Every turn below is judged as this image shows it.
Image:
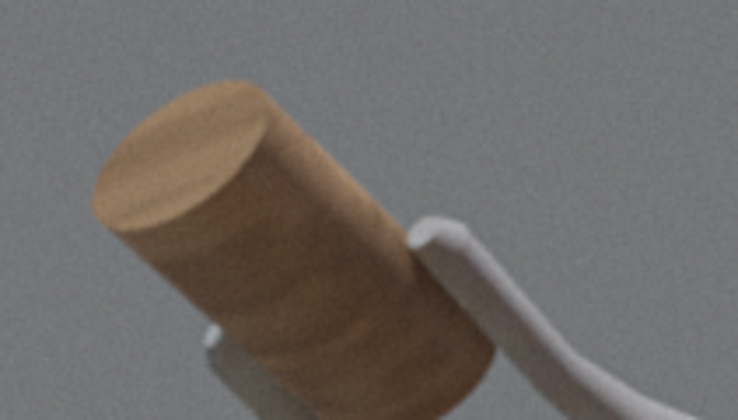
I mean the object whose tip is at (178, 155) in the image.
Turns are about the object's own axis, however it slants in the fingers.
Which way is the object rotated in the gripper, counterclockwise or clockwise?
clockwise
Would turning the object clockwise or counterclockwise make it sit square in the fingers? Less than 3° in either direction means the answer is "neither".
counterclockwise
